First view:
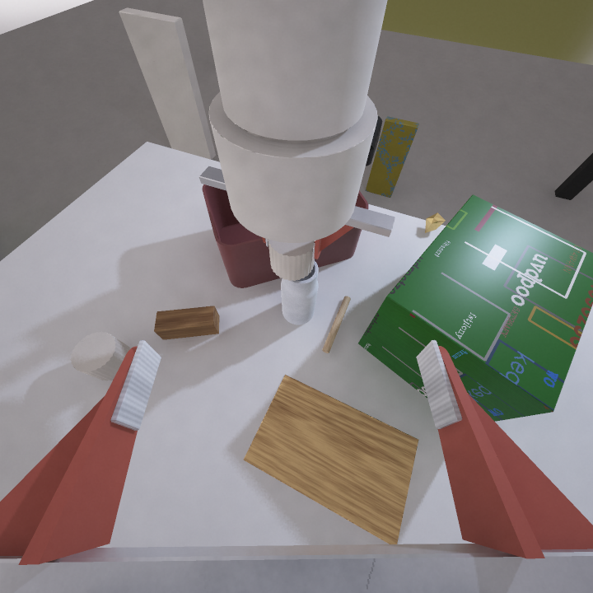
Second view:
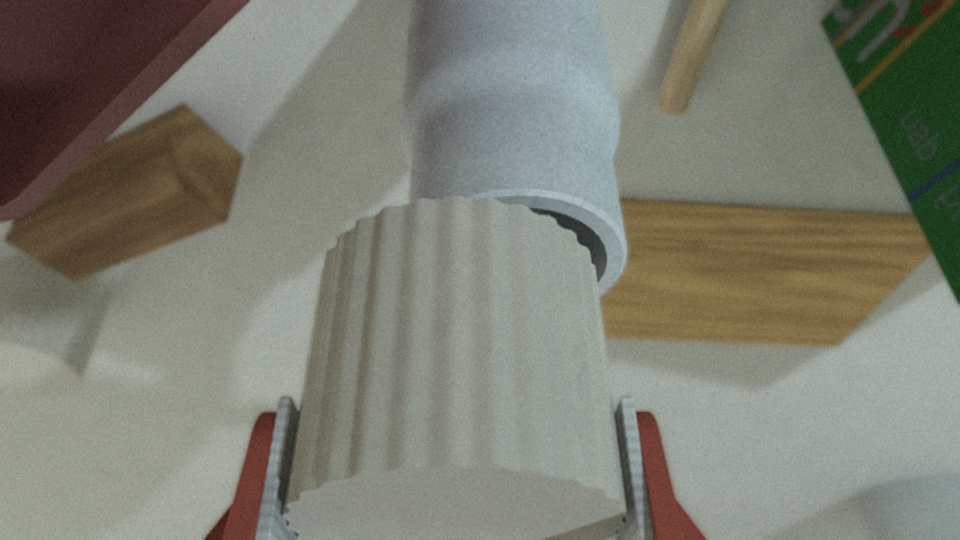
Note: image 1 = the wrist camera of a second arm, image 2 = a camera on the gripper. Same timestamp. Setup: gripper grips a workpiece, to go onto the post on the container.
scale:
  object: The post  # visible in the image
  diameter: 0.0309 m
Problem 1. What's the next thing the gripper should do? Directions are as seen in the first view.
Move the workpiece 7.2 mm right and 3.1 mm toward the camera. Then guide it straight on.
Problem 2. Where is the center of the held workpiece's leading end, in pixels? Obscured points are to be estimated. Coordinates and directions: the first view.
(292, 262)
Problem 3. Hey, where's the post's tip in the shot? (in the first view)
(300, 268)
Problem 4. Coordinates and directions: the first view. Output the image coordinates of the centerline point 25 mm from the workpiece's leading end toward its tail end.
(292, 243)
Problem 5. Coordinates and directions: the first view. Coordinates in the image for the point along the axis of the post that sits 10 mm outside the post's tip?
(300, 261)
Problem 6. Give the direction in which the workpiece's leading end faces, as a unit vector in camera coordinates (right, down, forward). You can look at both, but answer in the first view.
[-0.02, 0.52, 0.86]
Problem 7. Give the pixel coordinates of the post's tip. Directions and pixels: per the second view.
(515, 267)
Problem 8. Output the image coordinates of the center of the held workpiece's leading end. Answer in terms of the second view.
(459, 287)
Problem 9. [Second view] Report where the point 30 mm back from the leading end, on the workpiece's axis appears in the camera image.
(456, 510)
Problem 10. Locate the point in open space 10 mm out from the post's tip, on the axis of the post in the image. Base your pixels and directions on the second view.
(518, 328)
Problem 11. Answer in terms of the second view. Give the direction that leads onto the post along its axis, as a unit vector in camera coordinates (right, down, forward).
[-0.01, -0.81, 0.59]
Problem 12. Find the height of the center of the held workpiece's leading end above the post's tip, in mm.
3.7 mm
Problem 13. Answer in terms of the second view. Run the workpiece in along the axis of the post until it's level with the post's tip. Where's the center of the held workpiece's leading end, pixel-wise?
(459, 265)
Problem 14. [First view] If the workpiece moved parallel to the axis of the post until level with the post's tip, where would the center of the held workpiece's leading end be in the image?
(292, 265)
